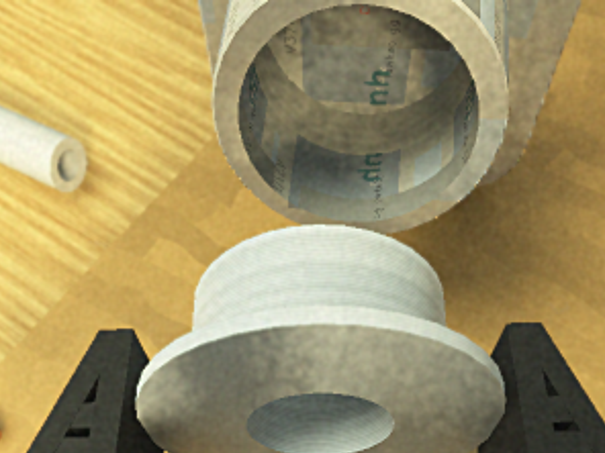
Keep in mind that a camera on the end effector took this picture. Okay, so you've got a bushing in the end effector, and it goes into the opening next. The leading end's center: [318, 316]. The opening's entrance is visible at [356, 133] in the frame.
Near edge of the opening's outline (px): [371, 4]
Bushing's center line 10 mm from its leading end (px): [319, 379]
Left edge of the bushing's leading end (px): [195, 314]
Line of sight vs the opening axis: 41°
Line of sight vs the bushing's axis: 55°
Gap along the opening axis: 32.7 mm
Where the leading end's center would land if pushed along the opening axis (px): [338, 138]

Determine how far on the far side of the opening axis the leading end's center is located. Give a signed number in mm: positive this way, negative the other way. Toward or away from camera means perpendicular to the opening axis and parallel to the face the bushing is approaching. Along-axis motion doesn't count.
1.2

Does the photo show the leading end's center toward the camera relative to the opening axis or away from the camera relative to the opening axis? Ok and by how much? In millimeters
Away, 1.2 mm

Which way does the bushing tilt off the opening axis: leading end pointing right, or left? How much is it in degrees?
Left, 6°

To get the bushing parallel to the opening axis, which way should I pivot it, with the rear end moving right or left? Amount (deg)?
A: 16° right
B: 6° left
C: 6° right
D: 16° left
B

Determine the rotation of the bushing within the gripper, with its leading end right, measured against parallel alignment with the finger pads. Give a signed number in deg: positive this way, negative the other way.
0

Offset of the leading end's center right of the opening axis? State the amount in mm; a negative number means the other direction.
-2.7

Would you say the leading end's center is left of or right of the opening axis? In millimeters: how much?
Left, 2.7 mm
